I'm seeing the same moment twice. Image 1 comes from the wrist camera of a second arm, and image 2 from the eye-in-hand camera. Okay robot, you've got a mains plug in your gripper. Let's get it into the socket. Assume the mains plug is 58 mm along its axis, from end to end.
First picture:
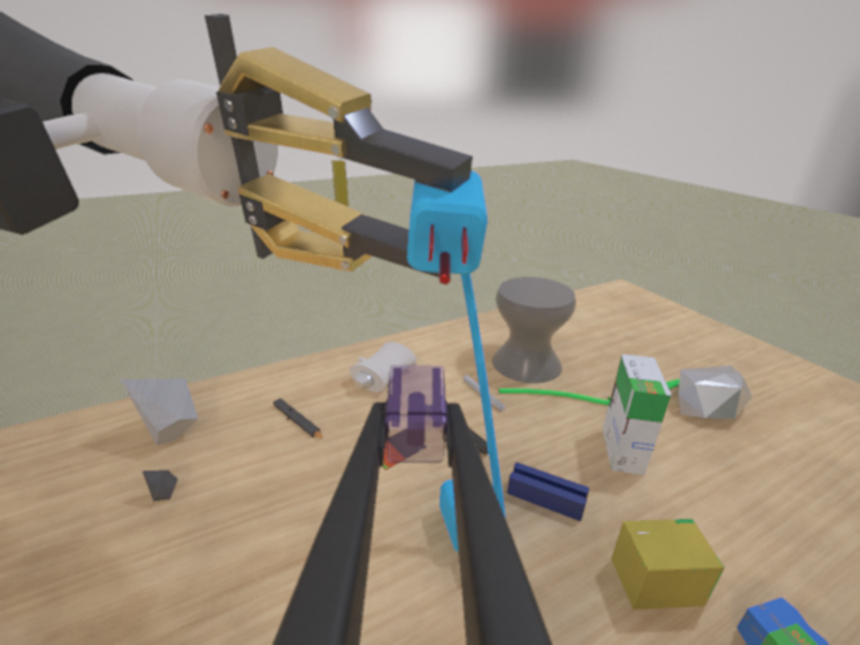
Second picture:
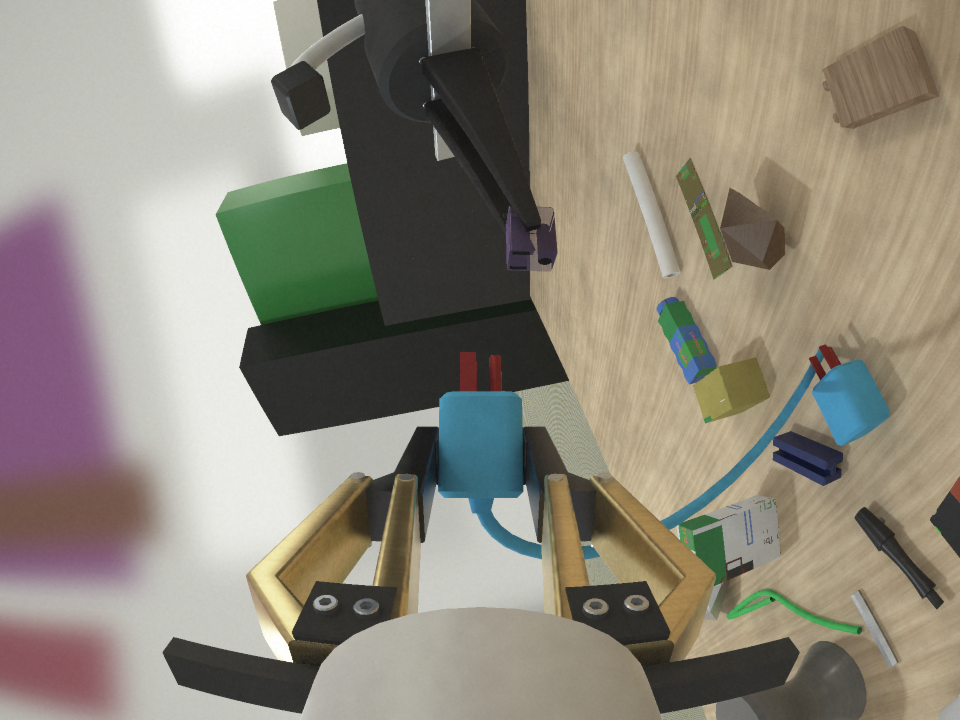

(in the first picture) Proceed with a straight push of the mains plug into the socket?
No. Swing the mains plug's back end 2 degrees to the left, pivoting on its tip. Twist it 3 degrees clockwise, as seen from its back end. Shift the mains plug 12 mm to the left and 21 mm away from the viewer. Then slide it straight in.
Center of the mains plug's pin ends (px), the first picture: [446, 267]
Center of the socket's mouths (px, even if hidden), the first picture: [416, 385]
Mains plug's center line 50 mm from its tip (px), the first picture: [446, 207]
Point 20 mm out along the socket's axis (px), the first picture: [417, 345]
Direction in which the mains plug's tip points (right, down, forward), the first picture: [-0.02, 0.65, -0.76]
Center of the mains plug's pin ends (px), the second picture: [481, 356]
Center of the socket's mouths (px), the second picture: [531, 261]
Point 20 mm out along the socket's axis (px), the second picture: [533, 302]
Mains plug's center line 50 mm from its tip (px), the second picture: [481, 477]
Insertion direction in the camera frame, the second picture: [0.00, -0.95, 0.31]
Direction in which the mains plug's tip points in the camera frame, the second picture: [0.00, -0.96, 0.28]
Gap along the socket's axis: 40 mm
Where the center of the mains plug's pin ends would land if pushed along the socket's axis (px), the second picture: [481, 271]
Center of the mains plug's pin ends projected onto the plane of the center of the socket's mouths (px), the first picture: [451, 340]
